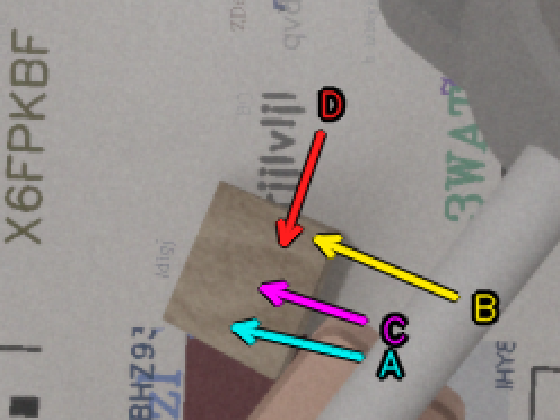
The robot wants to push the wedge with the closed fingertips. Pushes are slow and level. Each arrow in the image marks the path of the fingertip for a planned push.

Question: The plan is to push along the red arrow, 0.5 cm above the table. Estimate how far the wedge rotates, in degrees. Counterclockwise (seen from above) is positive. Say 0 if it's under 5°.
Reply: 0
